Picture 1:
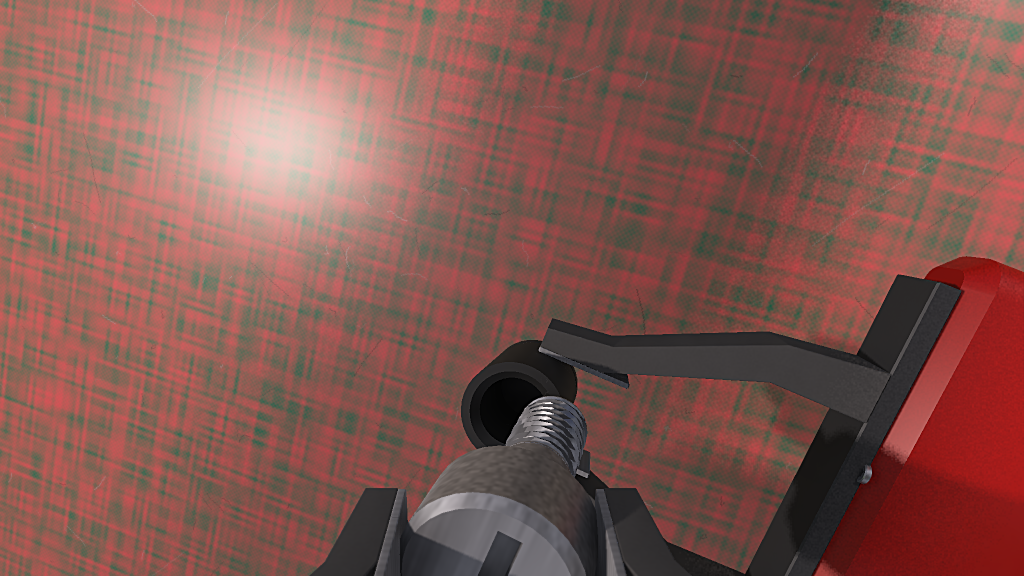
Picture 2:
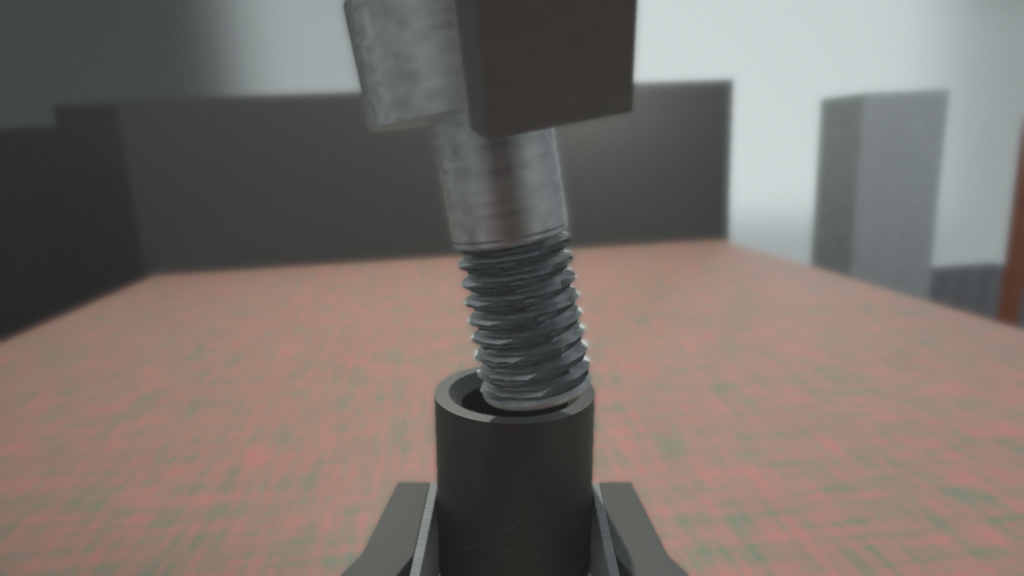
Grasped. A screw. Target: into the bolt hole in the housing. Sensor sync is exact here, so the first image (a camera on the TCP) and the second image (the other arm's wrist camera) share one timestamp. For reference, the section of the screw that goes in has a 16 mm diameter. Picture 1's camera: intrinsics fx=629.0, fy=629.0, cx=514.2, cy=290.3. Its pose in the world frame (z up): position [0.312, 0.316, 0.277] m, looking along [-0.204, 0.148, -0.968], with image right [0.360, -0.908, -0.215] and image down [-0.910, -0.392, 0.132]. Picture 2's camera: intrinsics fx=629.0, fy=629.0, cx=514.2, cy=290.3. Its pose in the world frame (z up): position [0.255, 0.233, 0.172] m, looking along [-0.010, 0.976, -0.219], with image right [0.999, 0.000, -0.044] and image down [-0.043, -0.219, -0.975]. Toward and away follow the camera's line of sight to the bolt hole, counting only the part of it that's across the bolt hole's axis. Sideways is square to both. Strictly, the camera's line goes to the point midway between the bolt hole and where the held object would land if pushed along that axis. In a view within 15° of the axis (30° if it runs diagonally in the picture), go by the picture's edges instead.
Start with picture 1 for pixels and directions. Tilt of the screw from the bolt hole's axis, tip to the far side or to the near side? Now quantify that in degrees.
Near side, 10 deg

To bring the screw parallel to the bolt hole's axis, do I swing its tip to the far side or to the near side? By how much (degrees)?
Far side, 10 deg
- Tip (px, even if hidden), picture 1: (554, 426)
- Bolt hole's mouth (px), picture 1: (511, 414)
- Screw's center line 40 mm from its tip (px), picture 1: (509, 532)
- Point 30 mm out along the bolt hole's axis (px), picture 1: (480, 458)
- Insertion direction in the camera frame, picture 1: [0.20, -0.09, 0.98]
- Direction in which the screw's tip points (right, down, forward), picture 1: [0.25, -0.25, 0.94]
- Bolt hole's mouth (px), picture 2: (514, 389)
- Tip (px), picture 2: (537, 388)
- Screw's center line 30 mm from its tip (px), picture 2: (500, 174)
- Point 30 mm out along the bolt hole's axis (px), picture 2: (514, 198)
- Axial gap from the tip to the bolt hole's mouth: 4.3 mm
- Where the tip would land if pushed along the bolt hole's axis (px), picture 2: (537, 416)
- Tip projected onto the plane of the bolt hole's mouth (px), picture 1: (556, 420)
